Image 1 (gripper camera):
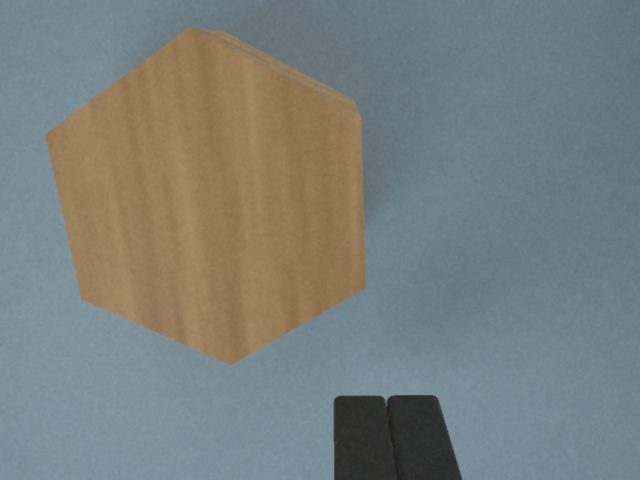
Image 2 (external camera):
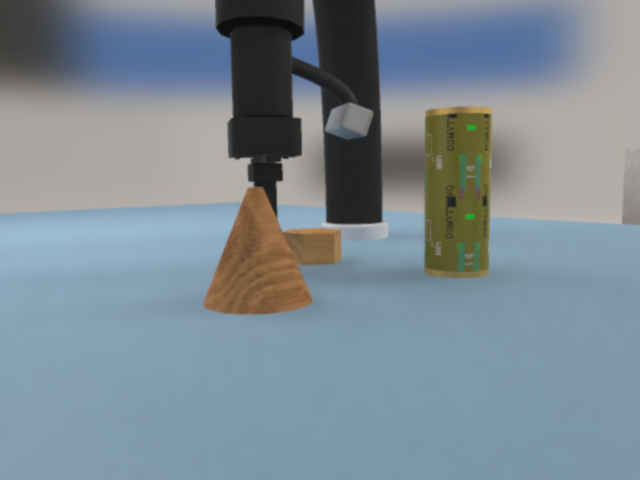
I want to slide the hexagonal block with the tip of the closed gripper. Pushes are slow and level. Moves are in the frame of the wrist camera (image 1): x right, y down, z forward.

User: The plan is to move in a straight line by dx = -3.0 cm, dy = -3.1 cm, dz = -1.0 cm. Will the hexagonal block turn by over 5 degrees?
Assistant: Yes

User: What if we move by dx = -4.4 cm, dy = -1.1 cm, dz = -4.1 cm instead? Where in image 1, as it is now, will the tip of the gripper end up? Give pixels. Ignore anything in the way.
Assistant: [89, 452]

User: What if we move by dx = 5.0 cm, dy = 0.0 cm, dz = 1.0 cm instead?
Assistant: [601, 413]
